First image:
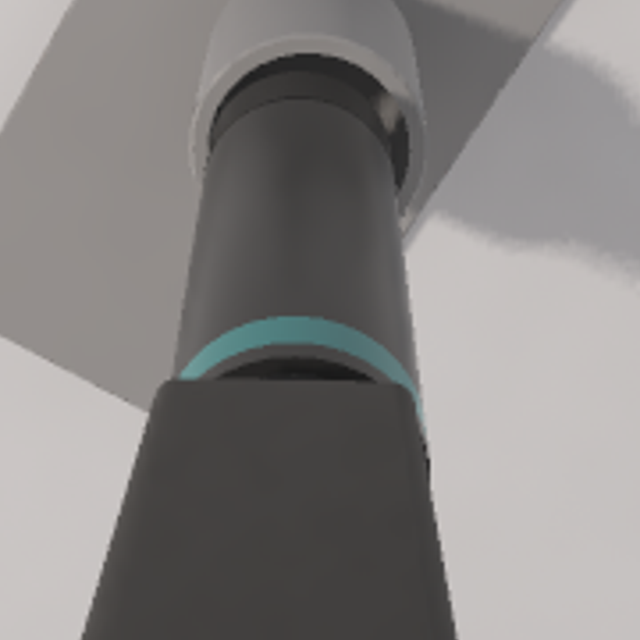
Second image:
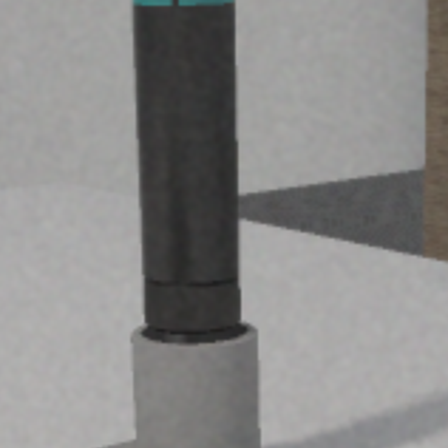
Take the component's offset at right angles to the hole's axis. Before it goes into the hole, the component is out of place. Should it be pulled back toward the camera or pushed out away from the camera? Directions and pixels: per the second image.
Pushed out
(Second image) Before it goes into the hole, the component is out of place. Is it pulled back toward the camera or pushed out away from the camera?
Pulled back
